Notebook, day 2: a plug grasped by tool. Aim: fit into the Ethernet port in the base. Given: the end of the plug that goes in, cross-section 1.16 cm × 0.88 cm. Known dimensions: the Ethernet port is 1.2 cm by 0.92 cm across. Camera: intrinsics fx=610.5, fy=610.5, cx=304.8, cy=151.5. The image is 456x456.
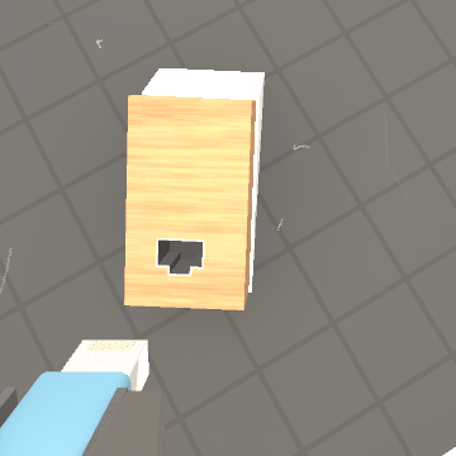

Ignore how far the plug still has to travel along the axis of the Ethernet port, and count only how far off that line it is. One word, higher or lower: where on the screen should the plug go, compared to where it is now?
higher
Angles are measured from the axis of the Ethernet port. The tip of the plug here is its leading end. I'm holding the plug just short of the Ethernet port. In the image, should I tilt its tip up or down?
Down
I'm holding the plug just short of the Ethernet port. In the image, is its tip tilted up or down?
Up
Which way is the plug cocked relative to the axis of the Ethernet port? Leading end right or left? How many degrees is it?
right, 1°
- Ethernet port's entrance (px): [180, 253]
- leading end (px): [116, 356]
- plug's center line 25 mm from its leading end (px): [63, 449]
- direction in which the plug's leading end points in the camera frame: [0.00, -0.20, 0.98]
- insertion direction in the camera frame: [-0.01, -0.10, 1.00]
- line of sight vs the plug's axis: 34°
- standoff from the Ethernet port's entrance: 55 mm
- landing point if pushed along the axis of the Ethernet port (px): [176, 269]
